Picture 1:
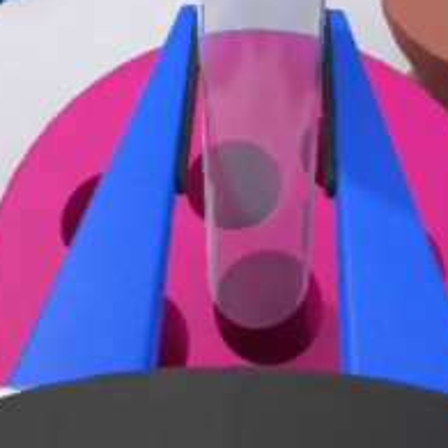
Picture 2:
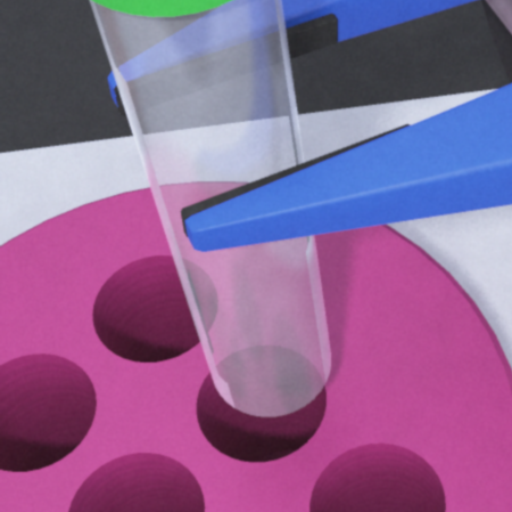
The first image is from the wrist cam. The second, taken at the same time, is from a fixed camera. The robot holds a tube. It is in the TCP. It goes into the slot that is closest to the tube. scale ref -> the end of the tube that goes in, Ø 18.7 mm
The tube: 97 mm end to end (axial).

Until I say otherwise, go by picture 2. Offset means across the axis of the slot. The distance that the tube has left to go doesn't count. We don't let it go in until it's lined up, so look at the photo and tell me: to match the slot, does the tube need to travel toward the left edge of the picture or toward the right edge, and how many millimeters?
Toward the left edge, 3.2 mm

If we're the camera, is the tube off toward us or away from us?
toward us

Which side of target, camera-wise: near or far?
Near.
